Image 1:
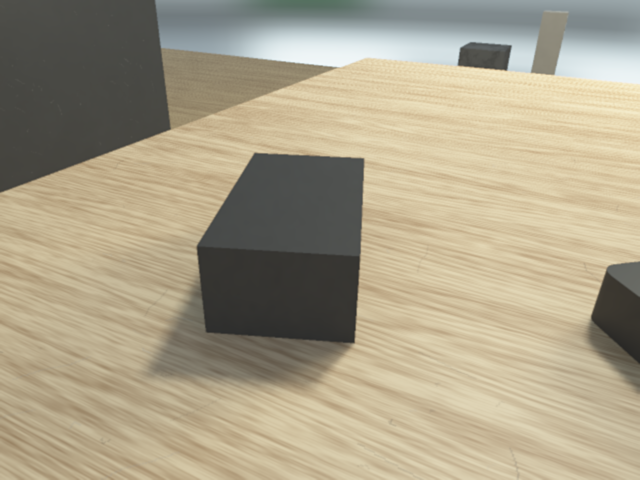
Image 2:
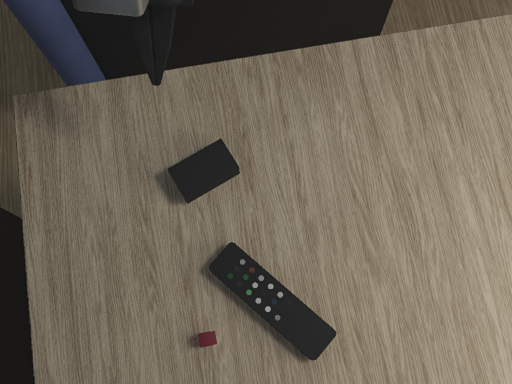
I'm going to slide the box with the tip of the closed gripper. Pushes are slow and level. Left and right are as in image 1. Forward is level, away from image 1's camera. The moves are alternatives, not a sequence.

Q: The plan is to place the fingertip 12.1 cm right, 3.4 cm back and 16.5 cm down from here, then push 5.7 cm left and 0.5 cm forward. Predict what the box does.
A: It slides, and turns clockwise by about 45° (seen from above).

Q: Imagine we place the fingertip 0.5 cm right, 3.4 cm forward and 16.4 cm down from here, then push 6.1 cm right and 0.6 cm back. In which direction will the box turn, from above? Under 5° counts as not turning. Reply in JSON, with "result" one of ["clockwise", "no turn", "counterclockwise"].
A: {"result": "clockwise"}

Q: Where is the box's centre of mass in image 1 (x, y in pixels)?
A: (296, 232)
